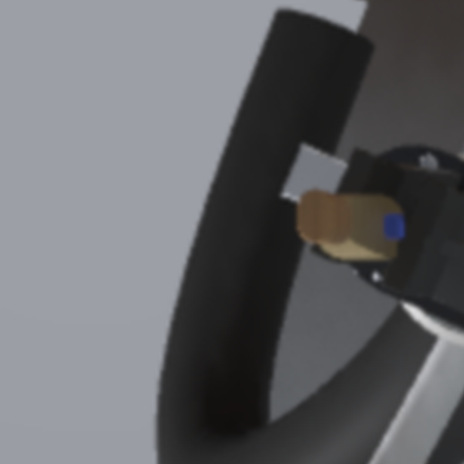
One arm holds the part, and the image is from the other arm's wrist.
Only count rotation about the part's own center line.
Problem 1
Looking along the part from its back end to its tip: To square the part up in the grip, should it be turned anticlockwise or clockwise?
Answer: Anticlockwise

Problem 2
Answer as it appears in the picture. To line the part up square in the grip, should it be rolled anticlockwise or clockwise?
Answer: Clockwise

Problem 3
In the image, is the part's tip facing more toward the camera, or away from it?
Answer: Toward

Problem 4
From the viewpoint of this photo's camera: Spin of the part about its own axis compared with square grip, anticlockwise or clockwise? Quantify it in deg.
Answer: 25.3 degrees anticlockwise

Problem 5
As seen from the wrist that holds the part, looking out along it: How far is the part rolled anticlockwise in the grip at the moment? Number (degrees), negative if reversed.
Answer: -25.3
